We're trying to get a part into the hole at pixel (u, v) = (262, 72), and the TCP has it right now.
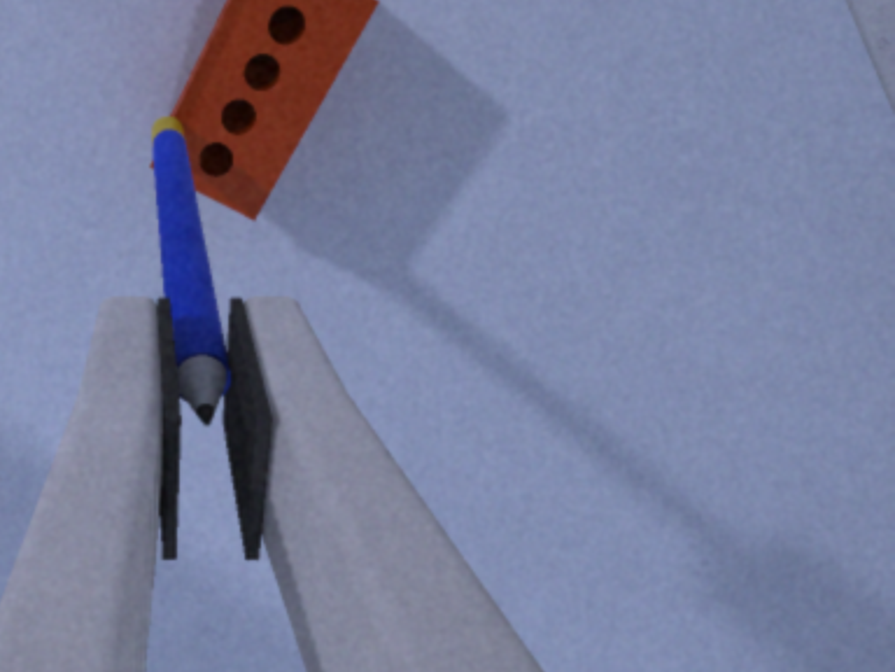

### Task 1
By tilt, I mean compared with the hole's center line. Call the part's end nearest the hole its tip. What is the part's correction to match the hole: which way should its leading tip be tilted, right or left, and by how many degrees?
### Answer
Right, 6.7 degrees

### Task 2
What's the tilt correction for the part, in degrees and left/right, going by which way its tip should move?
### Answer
6.7° right

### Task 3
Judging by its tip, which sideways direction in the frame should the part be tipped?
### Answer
Right

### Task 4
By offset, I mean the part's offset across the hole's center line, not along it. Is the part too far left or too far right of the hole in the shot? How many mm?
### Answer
Left, 23.1 mm

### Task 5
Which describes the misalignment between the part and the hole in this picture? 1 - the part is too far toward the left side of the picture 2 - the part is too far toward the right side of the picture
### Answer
1

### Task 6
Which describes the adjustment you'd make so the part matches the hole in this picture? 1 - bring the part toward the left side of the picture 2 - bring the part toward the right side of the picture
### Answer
2

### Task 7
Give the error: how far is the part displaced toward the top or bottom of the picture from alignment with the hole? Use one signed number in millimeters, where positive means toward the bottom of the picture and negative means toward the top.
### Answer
+14.5 mm

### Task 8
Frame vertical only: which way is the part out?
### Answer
Toward the bottom

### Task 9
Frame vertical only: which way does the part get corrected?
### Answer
Toward the top

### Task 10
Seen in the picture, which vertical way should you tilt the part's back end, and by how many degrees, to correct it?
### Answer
Up, 2.0°
